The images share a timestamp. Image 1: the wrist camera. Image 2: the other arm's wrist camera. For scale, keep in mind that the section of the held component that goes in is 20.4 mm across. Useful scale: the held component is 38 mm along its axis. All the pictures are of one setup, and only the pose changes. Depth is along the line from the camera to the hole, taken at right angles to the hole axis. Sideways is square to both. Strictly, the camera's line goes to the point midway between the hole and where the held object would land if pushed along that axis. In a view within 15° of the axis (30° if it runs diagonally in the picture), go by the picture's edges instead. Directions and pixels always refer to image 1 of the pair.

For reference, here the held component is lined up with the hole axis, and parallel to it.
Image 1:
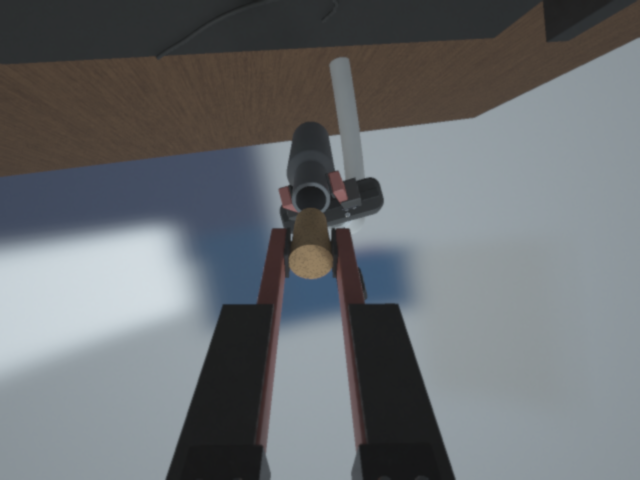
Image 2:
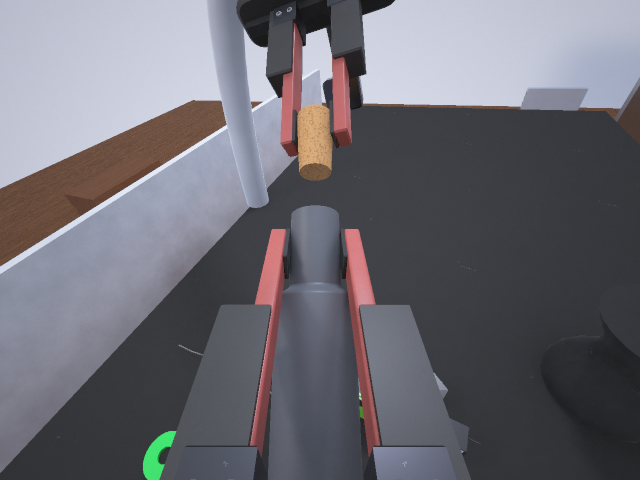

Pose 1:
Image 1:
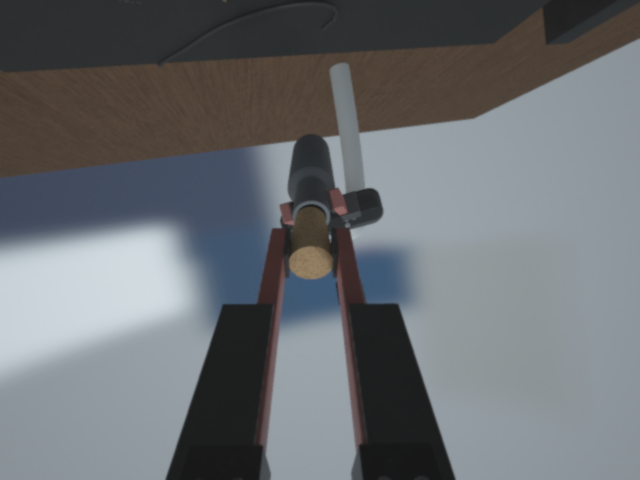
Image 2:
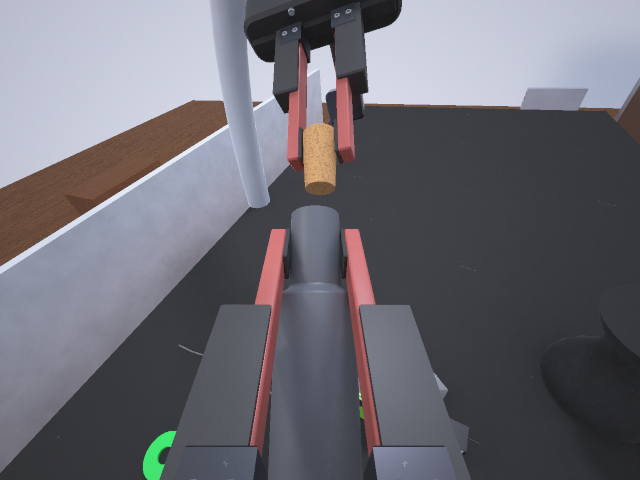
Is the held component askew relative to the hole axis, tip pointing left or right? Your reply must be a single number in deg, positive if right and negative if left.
-1

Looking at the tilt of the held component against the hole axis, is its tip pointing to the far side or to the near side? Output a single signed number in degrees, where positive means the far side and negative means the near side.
-2
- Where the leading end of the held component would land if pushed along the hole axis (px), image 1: x=310, y=201
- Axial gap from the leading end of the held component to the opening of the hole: 23 mm

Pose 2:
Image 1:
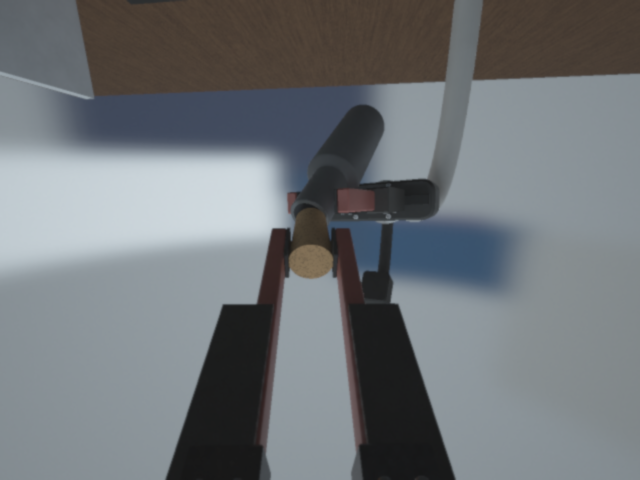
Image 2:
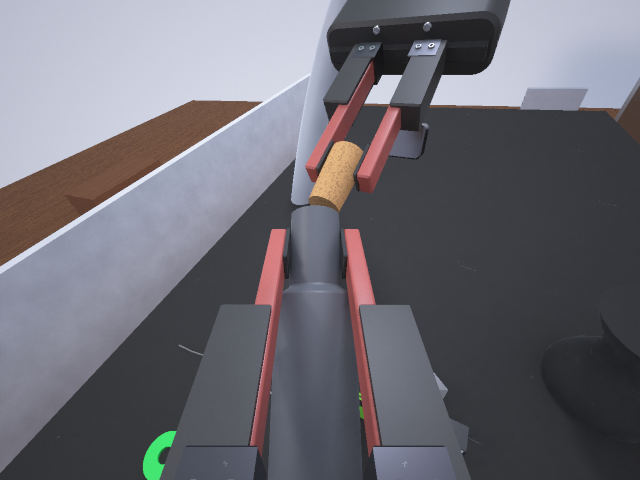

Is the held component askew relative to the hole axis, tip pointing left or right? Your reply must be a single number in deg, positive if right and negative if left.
-15

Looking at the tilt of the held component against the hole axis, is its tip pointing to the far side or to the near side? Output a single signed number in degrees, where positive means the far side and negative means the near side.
19
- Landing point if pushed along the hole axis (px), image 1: x=314, y=214
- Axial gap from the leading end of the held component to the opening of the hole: 6 mm

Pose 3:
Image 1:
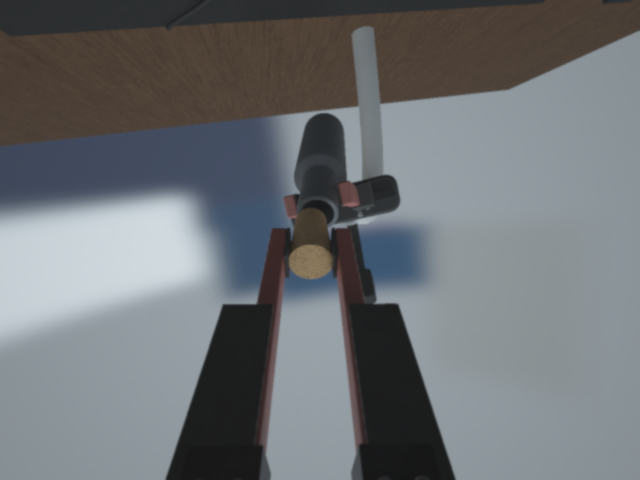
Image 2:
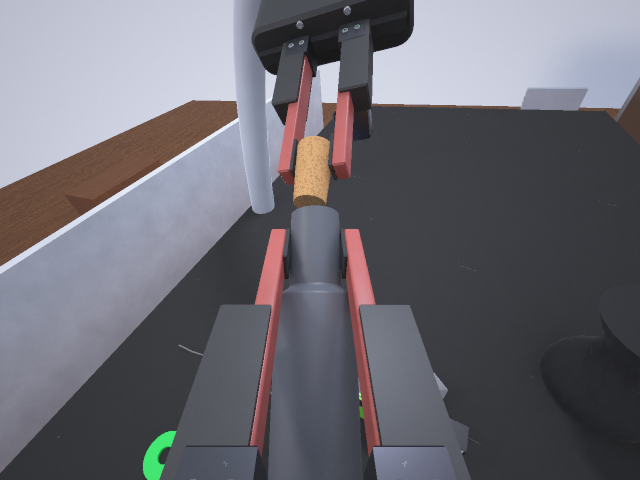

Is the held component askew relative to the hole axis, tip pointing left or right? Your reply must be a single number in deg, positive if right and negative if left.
-3

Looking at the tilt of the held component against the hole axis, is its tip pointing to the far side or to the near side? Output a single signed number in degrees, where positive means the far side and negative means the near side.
5
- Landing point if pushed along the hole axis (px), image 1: x=311, y=213
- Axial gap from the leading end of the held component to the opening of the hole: 8 mm

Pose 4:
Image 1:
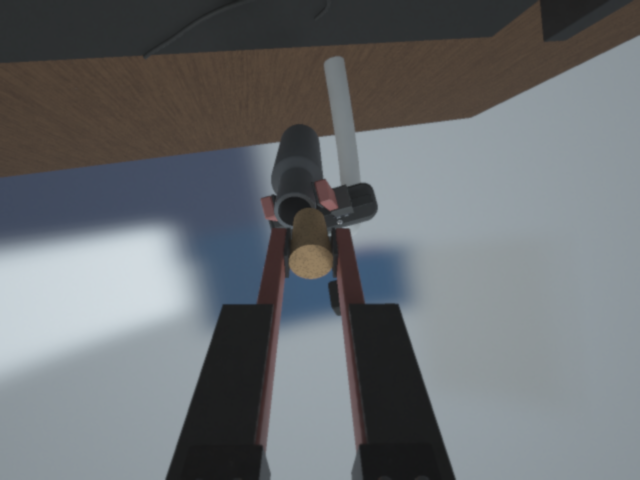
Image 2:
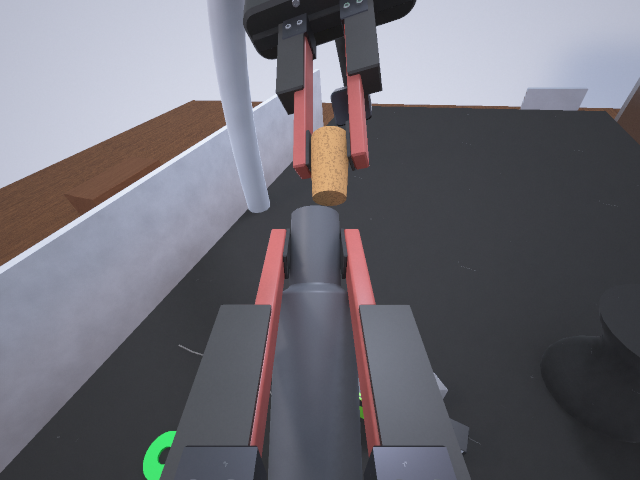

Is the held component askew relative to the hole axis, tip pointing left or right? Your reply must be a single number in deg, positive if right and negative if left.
-1
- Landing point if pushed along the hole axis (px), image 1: x=309, y=214
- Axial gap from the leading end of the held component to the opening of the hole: 8 mm

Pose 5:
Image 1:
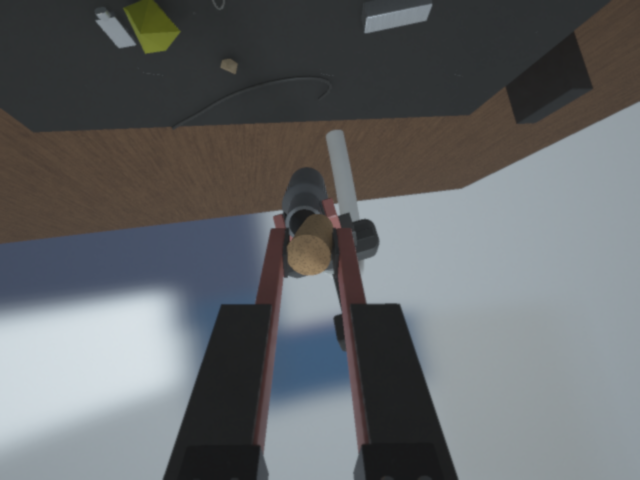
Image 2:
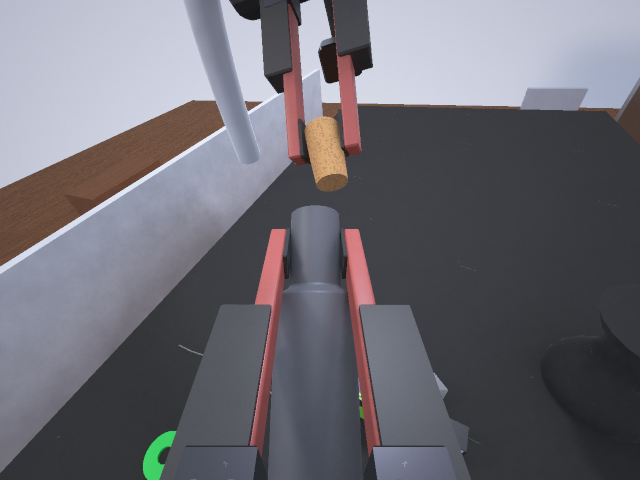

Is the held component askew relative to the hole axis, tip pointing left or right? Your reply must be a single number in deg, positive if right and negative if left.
9

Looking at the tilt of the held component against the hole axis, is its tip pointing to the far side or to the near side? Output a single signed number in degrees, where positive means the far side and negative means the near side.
-1
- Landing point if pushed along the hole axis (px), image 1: x=317, y=217
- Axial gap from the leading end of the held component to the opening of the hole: 21 mm
